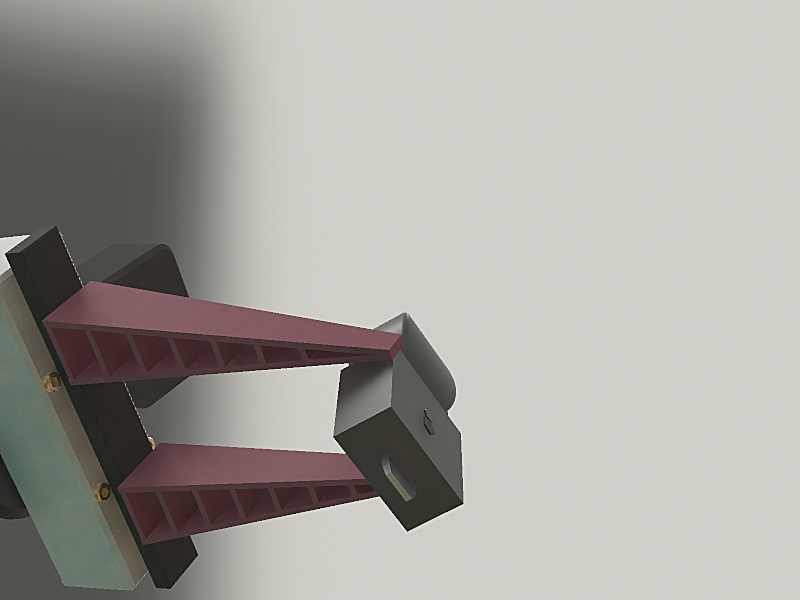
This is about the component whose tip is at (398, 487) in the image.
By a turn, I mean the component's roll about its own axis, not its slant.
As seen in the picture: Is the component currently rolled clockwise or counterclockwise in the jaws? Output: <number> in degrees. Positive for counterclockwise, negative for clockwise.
16.0
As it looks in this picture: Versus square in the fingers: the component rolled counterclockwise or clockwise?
Counterclockwise
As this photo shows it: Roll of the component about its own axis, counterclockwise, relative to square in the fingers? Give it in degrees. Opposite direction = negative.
16.0
